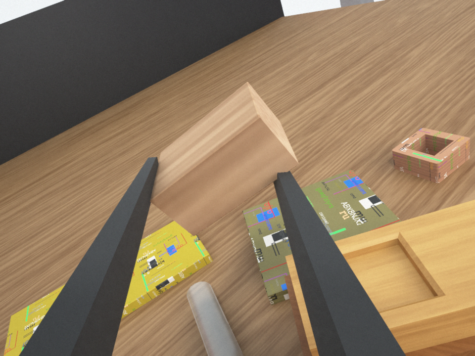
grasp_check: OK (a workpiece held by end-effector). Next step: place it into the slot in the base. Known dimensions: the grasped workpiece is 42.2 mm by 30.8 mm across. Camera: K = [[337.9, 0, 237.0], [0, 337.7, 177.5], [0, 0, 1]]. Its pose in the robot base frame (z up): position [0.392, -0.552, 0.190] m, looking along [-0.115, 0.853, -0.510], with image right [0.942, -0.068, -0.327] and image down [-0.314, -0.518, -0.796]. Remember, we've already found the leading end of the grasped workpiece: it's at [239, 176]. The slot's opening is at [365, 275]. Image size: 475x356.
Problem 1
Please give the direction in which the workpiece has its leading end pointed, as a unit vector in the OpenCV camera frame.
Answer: [0.63, 0.62, 0.47]
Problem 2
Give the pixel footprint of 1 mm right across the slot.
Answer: 2.2
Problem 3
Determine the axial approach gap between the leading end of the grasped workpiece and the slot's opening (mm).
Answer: 76
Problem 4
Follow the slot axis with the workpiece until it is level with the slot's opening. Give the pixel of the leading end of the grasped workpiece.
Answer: [292, 306]
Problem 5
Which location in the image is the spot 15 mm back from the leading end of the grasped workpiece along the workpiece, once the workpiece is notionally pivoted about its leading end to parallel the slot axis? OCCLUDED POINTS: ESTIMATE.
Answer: [225, 139]
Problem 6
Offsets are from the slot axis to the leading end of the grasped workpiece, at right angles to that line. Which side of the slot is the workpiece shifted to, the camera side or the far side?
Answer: The camera side, 7 mm.
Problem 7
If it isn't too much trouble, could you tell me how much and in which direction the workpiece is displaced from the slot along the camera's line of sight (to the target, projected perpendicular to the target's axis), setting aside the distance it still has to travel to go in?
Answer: 7 mm toward the camera
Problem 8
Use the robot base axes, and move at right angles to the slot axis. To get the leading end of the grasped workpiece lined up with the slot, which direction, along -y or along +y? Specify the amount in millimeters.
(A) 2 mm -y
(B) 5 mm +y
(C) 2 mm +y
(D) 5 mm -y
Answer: B
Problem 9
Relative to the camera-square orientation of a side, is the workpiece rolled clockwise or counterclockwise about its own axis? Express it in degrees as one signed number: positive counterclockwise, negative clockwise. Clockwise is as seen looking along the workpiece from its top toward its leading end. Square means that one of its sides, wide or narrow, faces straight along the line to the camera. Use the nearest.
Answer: -19
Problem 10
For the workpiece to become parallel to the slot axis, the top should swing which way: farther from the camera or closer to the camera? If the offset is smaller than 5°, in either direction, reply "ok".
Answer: ok
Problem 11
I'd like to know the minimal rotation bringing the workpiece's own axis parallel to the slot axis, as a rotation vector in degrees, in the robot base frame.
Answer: [-2, 20, 0]
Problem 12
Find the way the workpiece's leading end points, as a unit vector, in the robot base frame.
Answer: [0.34, 0.04, -0.94]
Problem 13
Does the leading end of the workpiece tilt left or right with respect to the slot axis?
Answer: Right
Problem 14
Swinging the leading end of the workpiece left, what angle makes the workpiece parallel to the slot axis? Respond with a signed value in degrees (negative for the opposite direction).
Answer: 20
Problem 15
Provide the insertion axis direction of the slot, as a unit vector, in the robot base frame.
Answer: [0.00, 0.00, -1.00]
